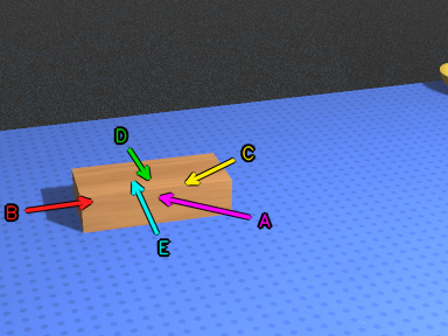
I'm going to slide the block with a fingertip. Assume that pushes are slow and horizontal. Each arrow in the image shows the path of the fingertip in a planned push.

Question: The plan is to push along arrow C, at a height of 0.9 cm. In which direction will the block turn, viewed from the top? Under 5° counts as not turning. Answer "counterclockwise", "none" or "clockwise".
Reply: clockwise
